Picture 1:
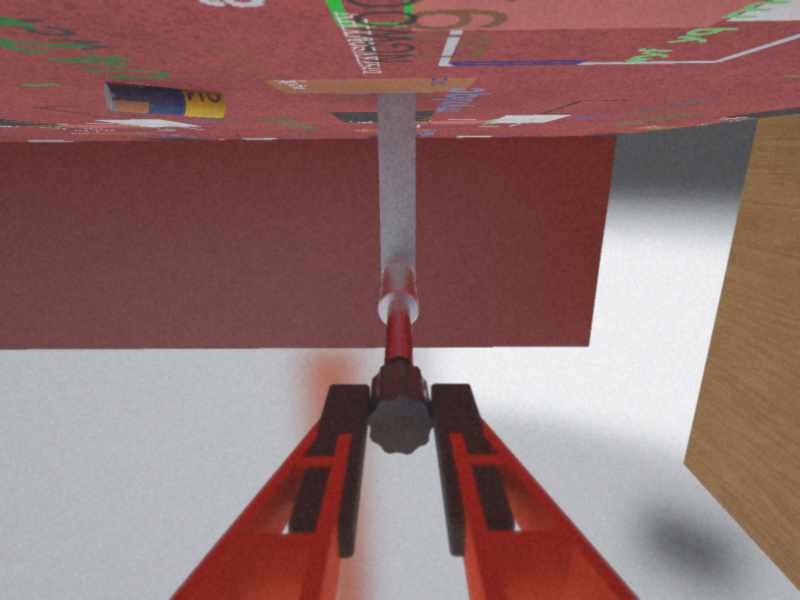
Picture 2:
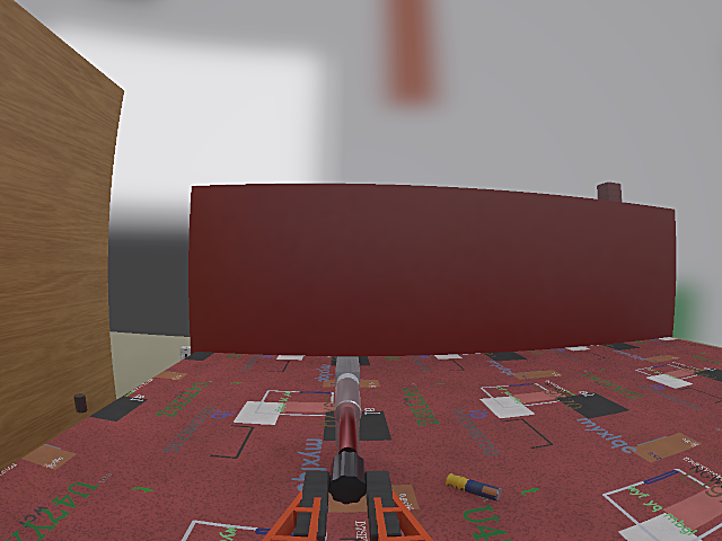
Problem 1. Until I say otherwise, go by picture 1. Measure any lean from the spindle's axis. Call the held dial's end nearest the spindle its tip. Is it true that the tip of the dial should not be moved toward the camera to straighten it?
No
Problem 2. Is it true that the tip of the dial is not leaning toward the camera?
Yes
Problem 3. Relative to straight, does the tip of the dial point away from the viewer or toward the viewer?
away
